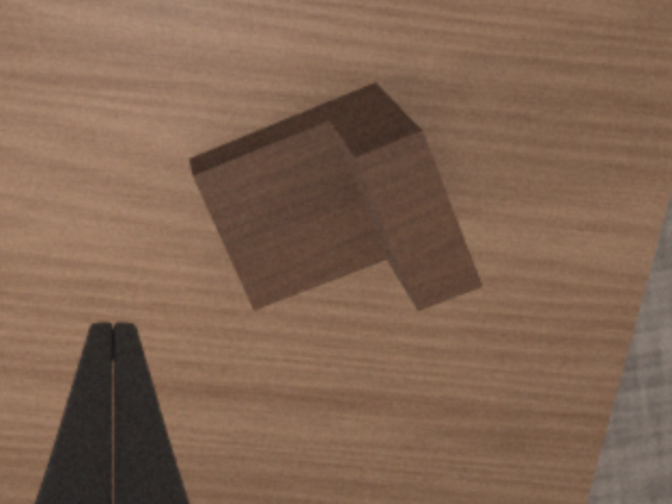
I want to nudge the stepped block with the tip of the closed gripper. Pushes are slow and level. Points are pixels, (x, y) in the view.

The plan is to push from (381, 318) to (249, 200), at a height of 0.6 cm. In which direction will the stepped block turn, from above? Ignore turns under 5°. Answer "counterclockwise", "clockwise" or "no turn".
clockwise
